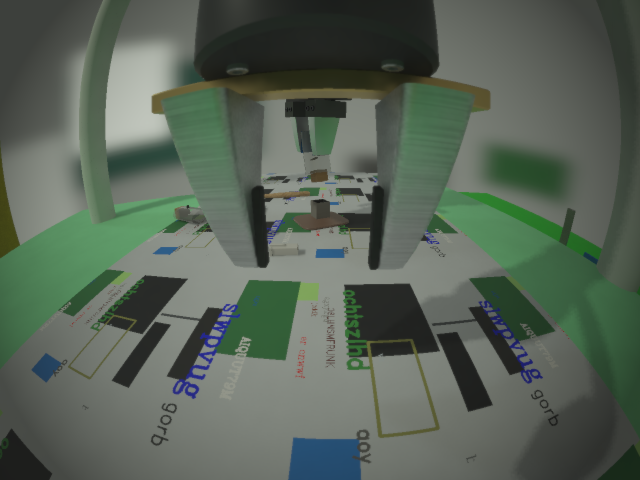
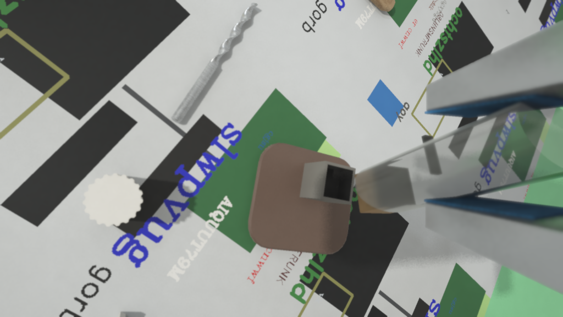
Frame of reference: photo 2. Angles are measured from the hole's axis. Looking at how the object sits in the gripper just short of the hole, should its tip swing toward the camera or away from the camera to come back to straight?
Its tip should swing 2° away from the camera.

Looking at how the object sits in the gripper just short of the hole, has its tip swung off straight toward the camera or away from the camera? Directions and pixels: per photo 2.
Its tip has swung 2° toward the camera.

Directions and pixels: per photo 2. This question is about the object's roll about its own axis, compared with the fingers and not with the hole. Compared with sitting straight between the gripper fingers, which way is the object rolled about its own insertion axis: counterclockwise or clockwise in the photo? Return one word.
clockwise

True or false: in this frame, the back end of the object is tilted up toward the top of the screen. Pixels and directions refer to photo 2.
True

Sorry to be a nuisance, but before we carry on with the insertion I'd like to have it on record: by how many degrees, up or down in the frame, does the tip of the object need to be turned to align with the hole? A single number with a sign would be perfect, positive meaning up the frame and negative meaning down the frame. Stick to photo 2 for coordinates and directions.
+15°

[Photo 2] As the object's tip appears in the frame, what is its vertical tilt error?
Tip tilted down

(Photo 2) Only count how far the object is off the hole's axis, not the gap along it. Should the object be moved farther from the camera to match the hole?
Yes

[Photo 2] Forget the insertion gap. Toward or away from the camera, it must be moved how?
Away from the camera

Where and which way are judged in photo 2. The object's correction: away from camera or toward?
Away from the camera.

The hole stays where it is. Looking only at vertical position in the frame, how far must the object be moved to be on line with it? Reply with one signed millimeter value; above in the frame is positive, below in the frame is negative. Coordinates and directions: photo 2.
+4 mm

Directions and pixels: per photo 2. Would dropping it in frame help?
No

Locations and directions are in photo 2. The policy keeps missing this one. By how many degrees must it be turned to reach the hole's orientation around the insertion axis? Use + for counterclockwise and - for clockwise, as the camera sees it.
-7°

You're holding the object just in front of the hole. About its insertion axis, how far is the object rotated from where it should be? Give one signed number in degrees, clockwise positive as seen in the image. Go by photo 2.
-7°
